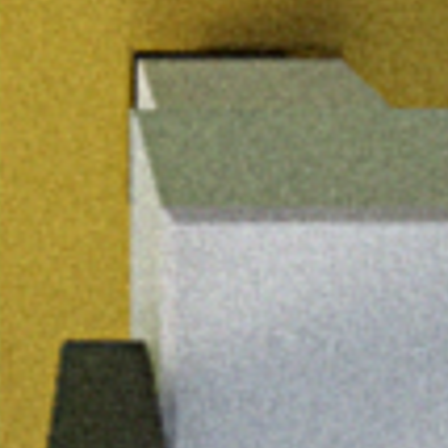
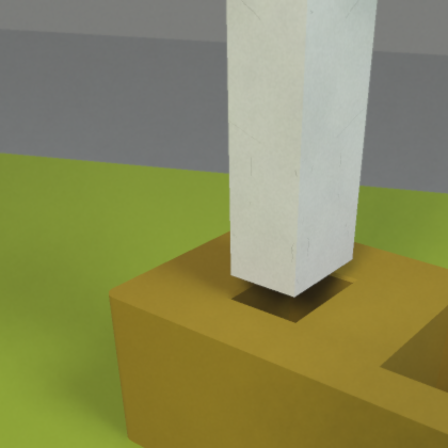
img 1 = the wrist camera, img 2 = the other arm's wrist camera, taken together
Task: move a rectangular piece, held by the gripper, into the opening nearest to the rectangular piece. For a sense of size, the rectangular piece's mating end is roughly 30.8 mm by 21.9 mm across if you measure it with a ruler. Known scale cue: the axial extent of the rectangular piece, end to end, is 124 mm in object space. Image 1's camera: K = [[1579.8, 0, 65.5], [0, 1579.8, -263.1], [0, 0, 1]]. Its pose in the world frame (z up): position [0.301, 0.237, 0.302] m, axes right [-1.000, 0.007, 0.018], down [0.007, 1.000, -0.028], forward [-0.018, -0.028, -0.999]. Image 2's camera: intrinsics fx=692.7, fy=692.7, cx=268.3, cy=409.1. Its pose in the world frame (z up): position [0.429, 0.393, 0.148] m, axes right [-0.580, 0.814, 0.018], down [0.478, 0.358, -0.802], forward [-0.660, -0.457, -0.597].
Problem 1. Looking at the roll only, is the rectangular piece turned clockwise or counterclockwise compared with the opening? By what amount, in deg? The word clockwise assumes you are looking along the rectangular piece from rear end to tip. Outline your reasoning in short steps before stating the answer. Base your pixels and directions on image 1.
Across its tip, its midline runs from (139, 133) to (341, 132)
Matched to the opening, that would run from (139, 133) to (341, 132)
So it's rolled about 0°
Final answer: 0°

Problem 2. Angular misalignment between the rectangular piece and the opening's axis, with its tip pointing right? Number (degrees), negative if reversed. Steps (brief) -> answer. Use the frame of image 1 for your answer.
Tip at (240, 132)
50 mm back along its center line: (293, 225)
If it were straight, that would be at (293, 225)
The difference has a component of 0.3 px left
At about 8.27 px/mm, that's 0.3 / 8.27 = 0.0 mm
Its rear end leans asin(0.0 / 50) = 0° that way
Final answer: 0
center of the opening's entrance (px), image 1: (235, 124)
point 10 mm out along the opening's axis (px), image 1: (243, 138)
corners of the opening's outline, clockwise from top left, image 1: (133, 50), (336, 50), (337, 197), (133, 198)
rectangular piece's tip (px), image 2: (293, 266)
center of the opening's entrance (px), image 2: (292, 288)
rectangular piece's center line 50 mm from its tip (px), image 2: (300, 81)
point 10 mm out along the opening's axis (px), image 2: (294, 256)
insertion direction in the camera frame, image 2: [-0.02, 0.80, 0.60]
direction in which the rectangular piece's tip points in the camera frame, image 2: [-0.02, 0.80, 0.60]
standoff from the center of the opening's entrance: 6.8 mm
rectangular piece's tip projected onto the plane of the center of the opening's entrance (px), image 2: (292, 288)
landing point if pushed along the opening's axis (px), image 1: (234, 123)
